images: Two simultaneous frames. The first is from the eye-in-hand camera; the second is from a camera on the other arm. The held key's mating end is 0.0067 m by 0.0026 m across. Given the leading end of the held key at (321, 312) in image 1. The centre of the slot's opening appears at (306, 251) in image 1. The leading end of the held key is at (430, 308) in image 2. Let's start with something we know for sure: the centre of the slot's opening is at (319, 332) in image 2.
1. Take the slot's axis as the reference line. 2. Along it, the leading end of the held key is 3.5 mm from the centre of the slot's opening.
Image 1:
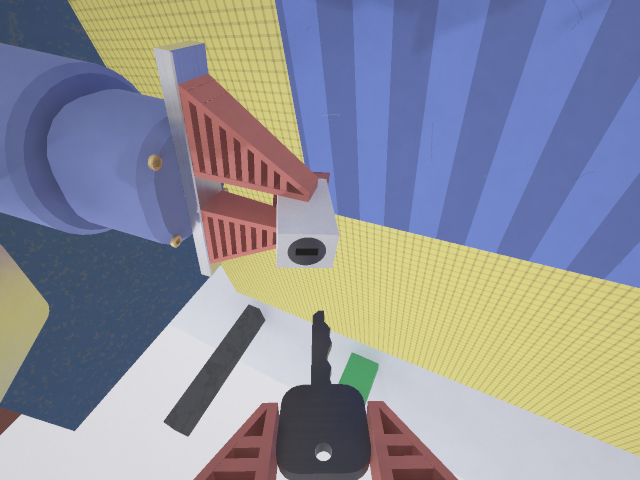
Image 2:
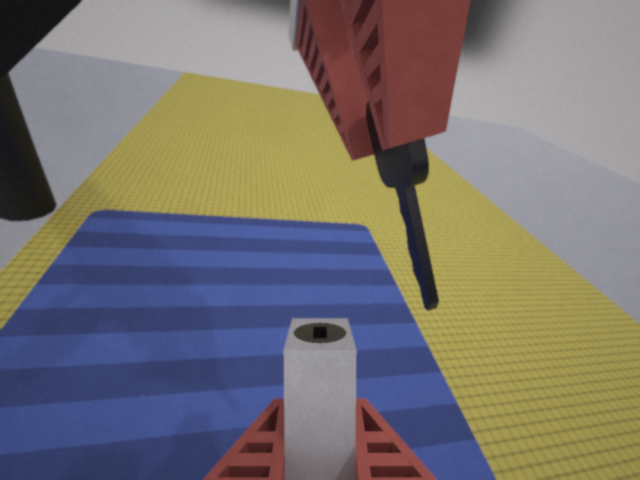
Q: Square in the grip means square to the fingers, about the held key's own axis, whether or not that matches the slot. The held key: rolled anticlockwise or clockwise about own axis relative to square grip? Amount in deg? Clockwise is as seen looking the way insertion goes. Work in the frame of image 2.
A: 0.0°

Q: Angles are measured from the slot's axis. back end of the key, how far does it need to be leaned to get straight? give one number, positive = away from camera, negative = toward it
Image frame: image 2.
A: +10.7°

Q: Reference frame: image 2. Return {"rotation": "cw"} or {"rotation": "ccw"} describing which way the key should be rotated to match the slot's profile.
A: {"rotation": "cw"}

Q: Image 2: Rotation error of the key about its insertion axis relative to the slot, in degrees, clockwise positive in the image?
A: -6.7

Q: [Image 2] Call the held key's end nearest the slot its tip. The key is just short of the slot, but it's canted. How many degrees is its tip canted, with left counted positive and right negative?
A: -13.9°

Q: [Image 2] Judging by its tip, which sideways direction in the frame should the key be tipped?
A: Left

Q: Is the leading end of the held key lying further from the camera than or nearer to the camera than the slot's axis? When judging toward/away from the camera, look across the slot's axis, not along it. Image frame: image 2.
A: Further

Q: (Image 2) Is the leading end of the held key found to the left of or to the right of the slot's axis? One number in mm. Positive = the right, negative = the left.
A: 27.5
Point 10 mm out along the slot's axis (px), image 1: (309, 274)
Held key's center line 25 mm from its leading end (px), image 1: (322, 364)
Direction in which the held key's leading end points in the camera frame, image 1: [-0.01, -0.43, 0.90]
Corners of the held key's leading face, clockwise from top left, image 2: (424, 308), (432, 305), (436, 308), (427, 311)
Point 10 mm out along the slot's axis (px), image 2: (319, 291)
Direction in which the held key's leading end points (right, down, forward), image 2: [0.27, 0.94, 0.20]
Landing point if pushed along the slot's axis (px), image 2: (430, 320)
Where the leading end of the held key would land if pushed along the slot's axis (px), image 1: (320, 305)

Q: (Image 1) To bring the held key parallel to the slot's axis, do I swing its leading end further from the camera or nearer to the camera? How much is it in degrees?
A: 16.9° nearer

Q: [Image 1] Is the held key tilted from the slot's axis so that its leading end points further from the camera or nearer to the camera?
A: Further

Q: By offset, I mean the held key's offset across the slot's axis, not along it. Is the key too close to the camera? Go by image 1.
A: No.

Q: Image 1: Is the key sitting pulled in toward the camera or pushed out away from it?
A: Pushed out away from the camera, 30.6 mm.
